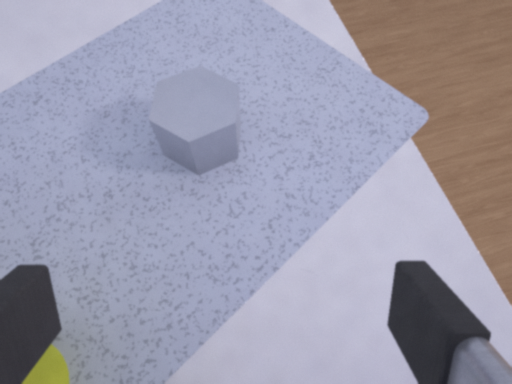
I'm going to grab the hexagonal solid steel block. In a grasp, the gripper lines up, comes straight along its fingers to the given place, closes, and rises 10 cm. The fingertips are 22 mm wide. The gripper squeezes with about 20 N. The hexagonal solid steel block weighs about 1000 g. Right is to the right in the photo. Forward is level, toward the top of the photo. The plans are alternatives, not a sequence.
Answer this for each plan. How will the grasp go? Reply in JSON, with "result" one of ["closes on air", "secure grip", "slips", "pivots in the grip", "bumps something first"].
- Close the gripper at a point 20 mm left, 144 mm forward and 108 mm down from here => {"result": "secure grip"}
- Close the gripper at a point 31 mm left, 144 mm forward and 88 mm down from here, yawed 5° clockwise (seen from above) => {"result": "secure grip"}
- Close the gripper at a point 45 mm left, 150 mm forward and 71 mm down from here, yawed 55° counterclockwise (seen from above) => {"result": "secure grip"}
